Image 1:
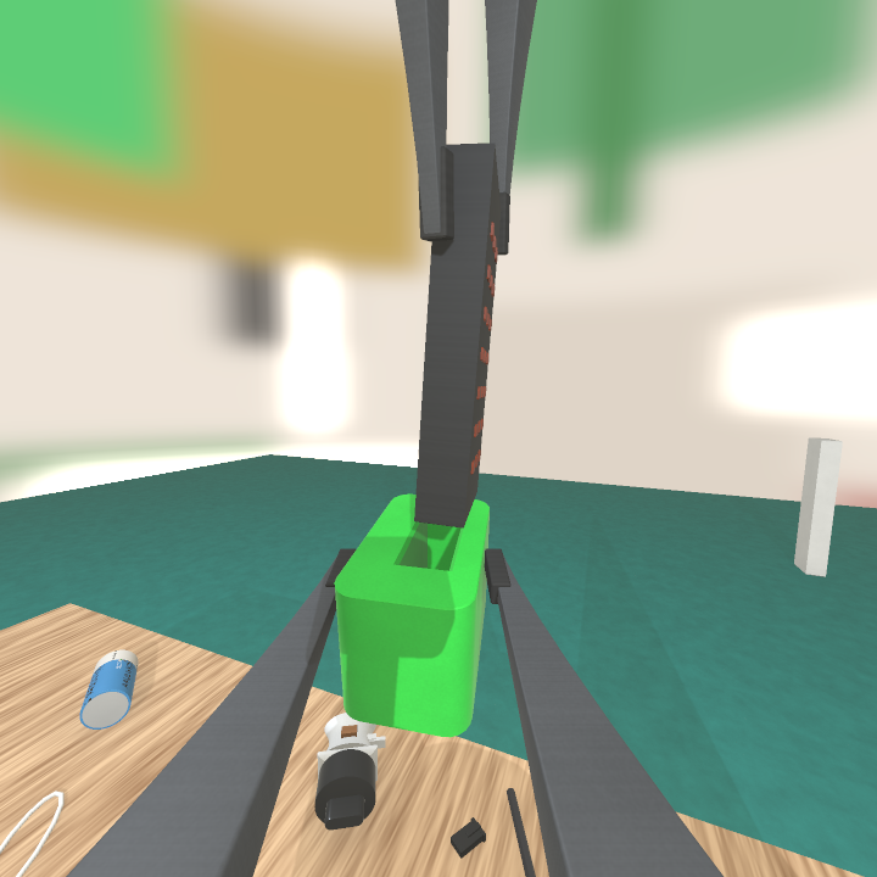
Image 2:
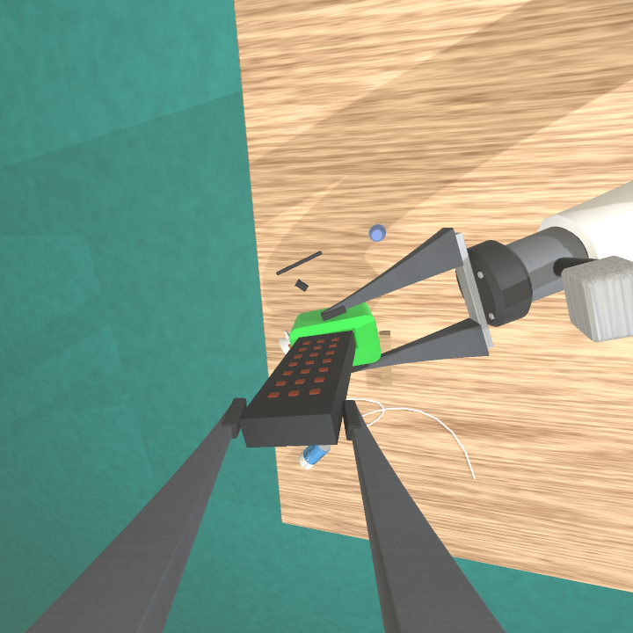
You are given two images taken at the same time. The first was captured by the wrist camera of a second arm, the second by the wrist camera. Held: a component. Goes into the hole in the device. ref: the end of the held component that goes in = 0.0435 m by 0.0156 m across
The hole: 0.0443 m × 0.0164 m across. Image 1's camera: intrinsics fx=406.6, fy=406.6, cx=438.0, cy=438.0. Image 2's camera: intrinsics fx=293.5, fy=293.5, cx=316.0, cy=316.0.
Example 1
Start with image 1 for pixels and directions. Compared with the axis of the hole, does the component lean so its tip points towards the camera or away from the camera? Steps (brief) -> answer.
If it were straight, the component would be seen about 65° from end-on
It's seen about 73° from end-on
Its tail end leans 73 - 65 = 8° away from the camera, so its tip points towards the camera
Final answer: towards
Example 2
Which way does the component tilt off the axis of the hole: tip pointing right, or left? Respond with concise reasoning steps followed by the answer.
Tip at (450, 504)
50 mm back along its center line: (460, 364)
If it were straight, that would be at (452, 364)
The difference has a component of 9.1 px right
At about 2.99 px/mm, that's 9.1 / 2.99 = 3.0 mm
Its tail end leans asin(3.0 / 50) = 3° that way, so its tip points left
Final answer: left
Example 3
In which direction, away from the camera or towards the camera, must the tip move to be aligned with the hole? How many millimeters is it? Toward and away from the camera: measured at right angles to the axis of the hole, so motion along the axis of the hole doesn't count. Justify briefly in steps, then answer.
Image 1: tip at (450, 504), hole at (436, 531)
Image 2: tip at (326, 343), hole at (328, 343)
Let g be the gap along the axis, d the offset away from image 1's camera, and s the offset to the right in image 1
s ≈ 4.8 mm
In image 1 it looks 9.4 mm out along the axis: 0.88 g + 0.48 d - 0.01 s = 9.4
In image 2 it looks -1.6 mm across the axis (right is positive): -0.92 d - 0.39 s = -1.6
Solving: g = 10.9 mm, d = -0.3 mm
Final answer: away, 0.3 mm
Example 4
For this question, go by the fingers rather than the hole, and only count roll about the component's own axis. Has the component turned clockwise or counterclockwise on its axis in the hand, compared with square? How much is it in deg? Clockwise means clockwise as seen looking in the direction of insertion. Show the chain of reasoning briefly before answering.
Across its tip, its midline runs from (428, 502) to (471, 507)
Square in the fingers, that would run from (430, 501) to (470, 509)
So it's rolled about 14° counterclockwise
Final answer: counterclockwise, 14°
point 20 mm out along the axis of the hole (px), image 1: (436, 480)
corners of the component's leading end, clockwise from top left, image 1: (439, 487), (477, 492), (463, 528), (414, 521)
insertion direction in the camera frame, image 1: [-0.01, 0.96, 0.28]
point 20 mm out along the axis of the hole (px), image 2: (328, 353)
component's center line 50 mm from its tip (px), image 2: (313, 372)
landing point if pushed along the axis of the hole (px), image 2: (327, 338)
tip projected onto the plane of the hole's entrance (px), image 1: (449, 532)
